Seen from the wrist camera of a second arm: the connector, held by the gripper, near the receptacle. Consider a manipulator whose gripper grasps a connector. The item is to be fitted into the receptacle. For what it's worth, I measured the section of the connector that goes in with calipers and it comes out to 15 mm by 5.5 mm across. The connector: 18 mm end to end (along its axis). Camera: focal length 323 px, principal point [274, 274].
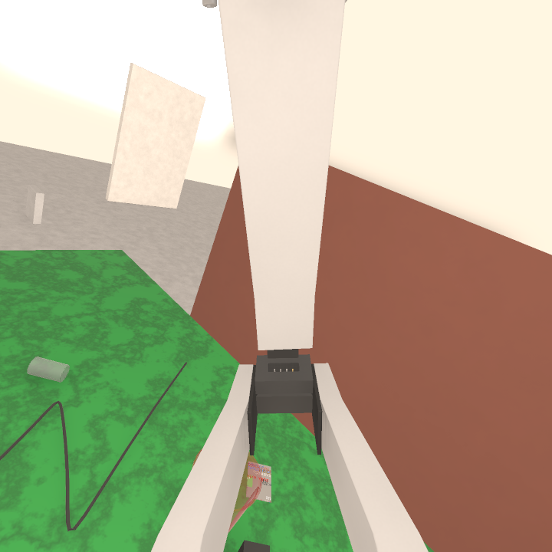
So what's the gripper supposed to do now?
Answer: It's lined up and straight, so slide it straight in.
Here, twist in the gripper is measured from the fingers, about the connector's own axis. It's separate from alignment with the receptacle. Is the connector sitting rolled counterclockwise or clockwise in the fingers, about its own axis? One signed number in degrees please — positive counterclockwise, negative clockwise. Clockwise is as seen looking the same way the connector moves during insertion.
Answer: -2.1
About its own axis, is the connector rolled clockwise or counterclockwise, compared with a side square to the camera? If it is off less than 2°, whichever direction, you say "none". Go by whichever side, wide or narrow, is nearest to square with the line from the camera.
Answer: none
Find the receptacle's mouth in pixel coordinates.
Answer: [283, 367]
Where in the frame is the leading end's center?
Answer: [283, 354]
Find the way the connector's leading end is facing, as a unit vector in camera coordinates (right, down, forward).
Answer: [0.03, 0.89, 0.46]
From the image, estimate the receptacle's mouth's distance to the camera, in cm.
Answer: 16.7 cm
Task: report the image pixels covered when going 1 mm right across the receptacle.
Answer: 2.0
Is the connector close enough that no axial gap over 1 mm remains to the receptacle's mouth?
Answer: No
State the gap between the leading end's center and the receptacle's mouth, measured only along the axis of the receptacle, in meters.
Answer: 0.008
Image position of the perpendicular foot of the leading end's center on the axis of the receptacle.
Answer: [283, 354]
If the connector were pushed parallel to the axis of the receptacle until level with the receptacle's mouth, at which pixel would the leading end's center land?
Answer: [283, 367]
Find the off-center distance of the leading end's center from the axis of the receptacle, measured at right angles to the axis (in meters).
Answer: 0.000
